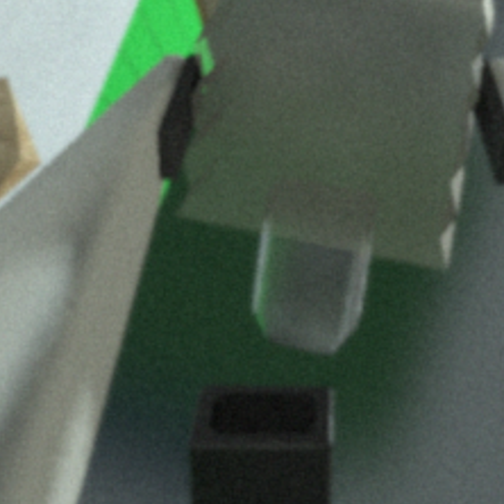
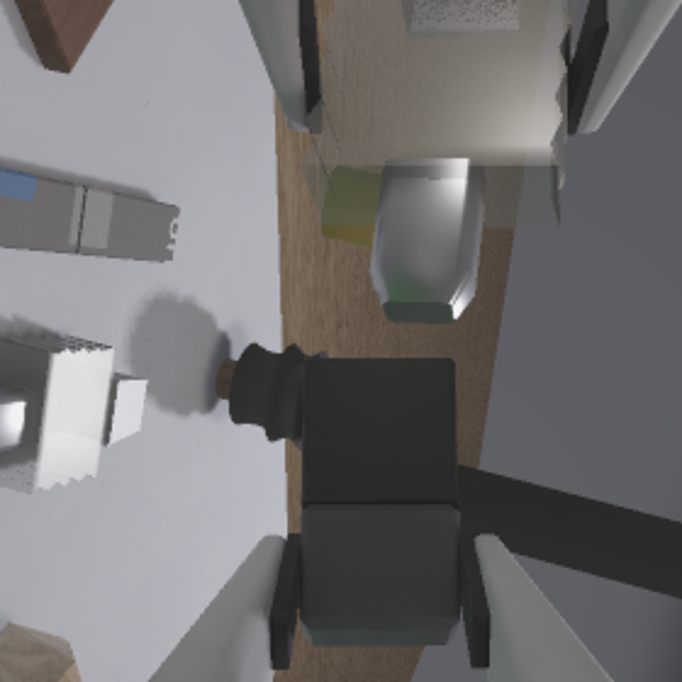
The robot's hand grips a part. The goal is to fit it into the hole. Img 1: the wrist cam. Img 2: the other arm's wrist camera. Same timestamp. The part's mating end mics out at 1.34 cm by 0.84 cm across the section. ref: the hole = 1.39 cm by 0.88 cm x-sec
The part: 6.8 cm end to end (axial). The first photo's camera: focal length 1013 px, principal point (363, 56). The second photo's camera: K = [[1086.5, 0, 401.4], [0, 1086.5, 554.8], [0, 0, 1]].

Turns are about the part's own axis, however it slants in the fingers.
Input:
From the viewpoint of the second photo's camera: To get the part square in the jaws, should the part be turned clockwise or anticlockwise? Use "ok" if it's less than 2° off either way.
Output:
Clockwise
